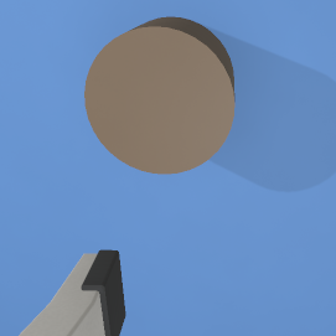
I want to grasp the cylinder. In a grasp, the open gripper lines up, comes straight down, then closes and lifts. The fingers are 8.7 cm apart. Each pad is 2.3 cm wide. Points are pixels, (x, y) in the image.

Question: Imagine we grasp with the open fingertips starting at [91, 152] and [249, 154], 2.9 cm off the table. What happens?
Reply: It slips out as the fingers close.
